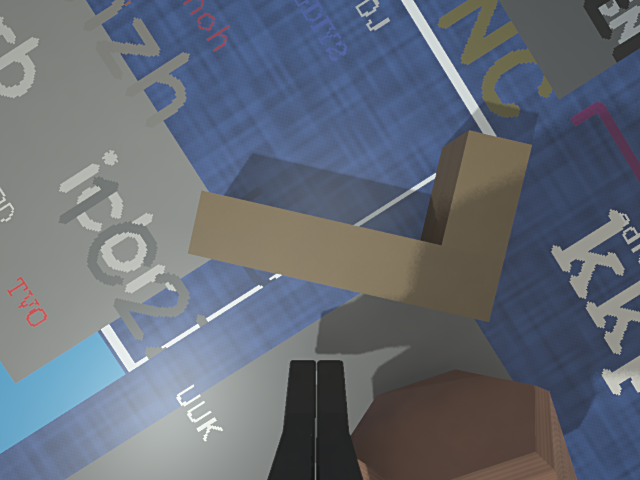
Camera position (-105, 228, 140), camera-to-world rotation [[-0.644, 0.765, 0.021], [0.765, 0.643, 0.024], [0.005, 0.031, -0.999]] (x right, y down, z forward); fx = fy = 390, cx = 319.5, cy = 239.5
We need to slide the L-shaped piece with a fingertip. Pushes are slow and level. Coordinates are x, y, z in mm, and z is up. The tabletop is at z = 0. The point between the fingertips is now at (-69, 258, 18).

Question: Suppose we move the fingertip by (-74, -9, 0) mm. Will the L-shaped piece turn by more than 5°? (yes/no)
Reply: yes

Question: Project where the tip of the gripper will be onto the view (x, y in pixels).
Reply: (447, 178)

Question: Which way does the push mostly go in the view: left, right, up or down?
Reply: up

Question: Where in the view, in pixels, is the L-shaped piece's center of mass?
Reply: (378, 238)
